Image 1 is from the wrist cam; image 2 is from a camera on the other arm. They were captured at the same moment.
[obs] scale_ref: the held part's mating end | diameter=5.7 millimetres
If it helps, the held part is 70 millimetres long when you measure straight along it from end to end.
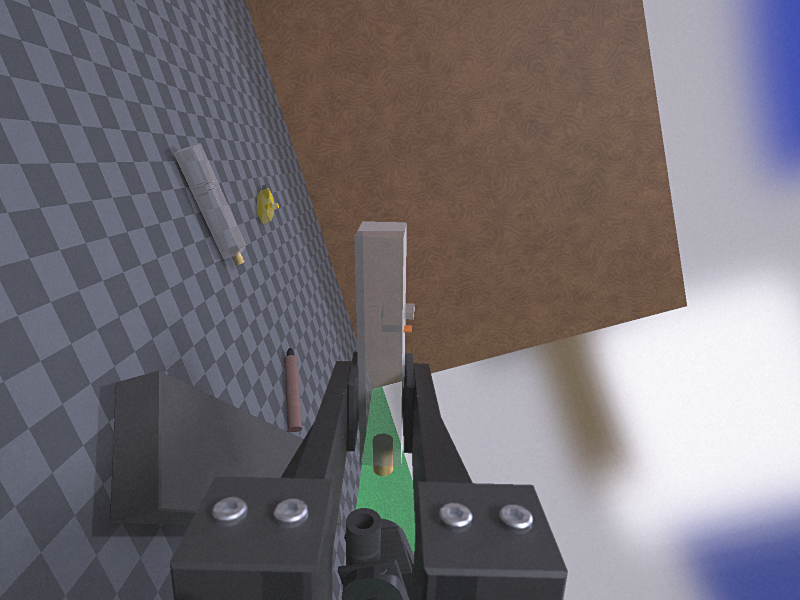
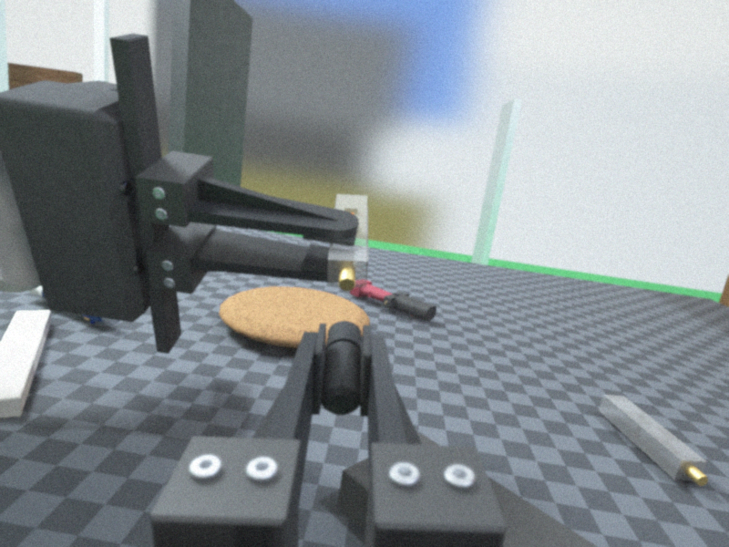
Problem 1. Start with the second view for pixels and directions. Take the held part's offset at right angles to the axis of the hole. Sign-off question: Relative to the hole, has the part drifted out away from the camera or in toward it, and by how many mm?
In toward the camera, 5 mm
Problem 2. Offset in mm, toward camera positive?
5 mm
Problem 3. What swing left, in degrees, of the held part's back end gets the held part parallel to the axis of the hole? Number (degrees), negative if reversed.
0.0
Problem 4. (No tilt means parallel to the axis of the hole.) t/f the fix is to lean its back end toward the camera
true
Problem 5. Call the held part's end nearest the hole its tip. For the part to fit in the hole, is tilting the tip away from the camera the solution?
Yes
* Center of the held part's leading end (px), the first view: (383, 469)
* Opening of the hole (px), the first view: (363, 521)
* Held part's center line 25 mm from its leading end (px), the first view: (382, 394)
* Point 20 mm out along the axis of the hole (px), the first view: (364, 467)
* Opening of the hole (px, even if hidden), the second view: (344, 334)
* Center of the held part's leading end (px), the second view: (346, 284)
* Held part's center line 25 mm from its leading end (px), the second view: (348, 250)
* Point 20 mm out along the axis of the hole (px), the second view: (346, 297)
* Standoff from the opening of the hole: 2.0 cm
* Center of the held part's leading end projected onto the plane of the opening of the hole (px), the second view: (344, 320)
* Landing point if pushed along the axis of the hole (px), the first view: (381, 523)
